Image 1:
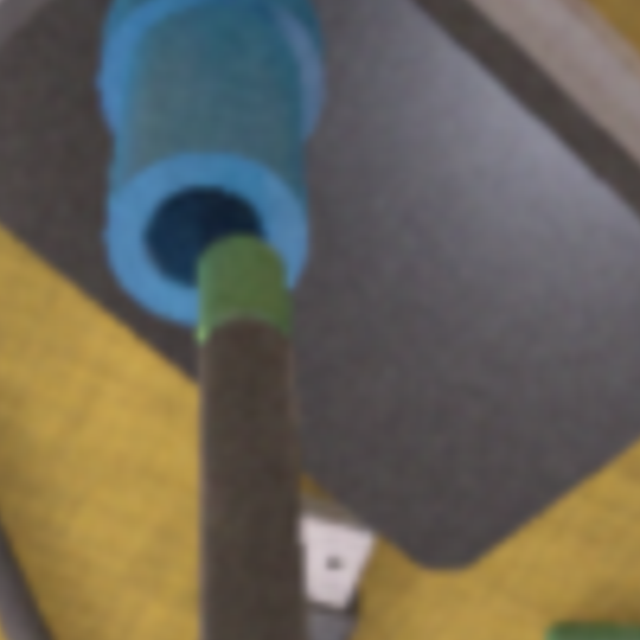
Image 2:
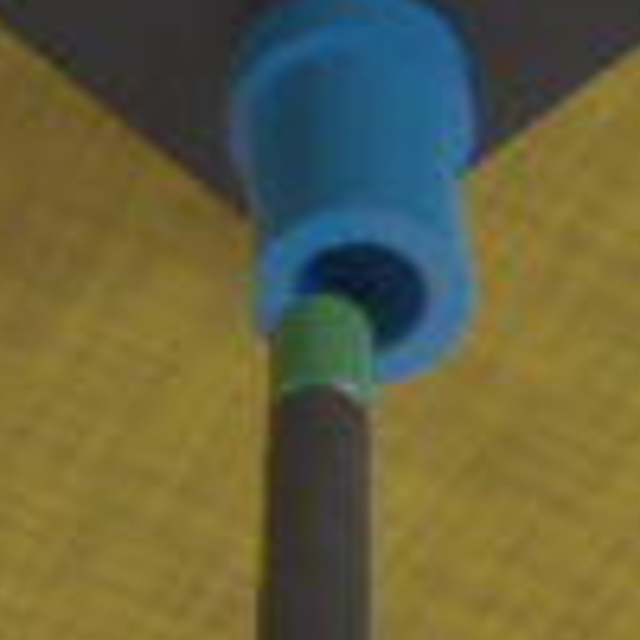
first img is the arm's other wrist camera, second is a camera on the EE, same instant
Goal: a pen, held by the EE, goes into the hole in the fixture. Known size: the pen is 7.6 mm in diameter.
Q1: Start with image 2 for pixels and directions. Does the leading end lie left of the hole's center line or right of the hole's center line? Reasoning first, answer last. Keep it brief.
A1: Leading end at (319, 328), hole at (358, 299)
Gap along the axis ≈ 4.5 mm
Pushed straight in, it lands at (319, 297)
Its miss has a component of 39.2 px left
Scale that way ≈ 13.03 px/mm
Offset = 39.2 / 13.03 = 3.0 mm
=> left
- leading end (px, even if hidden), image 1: (242, 269)
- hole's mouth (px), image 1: (207, 240)
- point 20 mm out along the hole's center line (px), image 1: (202, 372)
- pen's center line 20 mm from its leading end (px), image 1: (247, 407)
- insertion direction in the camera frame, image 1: [0.00, -0.59, 0.80]
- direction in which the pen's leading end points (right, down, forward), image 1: [-0.02, -0.60, 0.80]
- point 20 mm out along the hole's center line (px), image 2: (365, 447)
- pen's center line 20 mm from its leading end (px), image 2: (316, 481)
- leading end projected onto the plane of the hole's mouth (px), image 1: (242, 241)
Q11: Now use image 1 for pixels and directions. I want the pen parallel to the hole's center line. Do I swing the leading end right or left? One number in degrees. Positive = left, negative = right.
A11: -1
